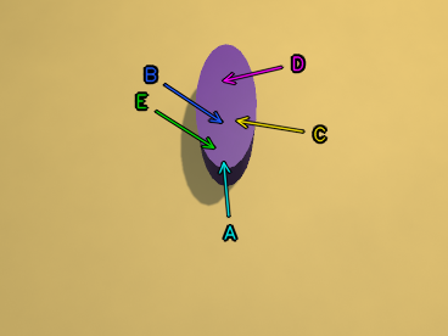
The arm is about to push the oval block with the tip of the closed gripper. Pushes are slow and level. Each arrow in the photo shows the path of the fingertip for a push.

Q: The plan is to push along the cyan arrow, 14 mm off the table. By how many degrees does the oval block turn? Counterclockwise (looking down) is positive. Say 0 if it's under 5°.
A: 0
